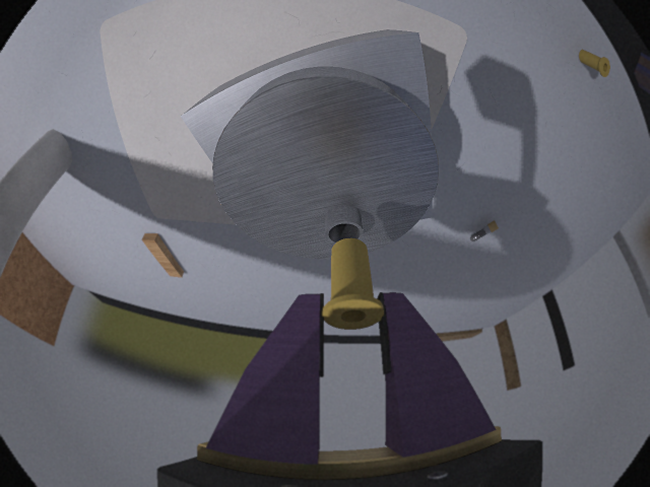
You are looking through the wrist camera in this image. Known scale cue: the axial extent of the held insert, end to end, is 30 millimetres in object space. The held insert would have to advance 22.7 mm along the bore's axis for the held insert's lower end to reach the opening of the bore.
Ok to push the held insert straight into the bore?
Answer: Not yet. Tilt the held insert's back end 9.5° away from the camera, pivoting on its leading end. Shift the held insert 0.17 cm left and 1.59 cm away from the camera. Then slide it straight in.

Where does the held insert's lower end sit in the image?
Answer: [349, 251]

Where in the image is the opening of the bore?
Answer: [344, 234]

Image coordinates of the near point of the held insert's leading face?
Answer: [348, 238]

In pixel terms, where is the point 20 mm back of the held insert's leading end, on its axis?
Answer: [352, 291]

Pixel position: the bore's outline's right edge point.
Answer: [360, 233]

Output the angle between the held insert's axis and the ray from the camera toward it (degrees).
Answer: 44.9

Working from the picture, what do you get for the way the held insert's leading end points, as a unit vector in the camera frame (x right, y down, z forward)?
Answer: [0.03, -0.68, 0.73]

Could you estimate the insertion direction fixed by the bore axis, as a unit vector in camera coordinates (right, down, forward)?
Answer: [0.00, -0.79, 0.61]

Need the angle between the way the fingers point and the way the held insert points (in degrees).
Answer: 9.5

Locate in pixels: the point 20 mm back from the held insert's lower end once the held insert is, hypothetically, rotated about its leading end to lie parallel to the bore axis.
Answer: [352, 296]

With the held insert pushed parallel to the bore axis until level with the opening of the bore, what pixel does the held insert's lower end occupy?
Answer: [346, 212]
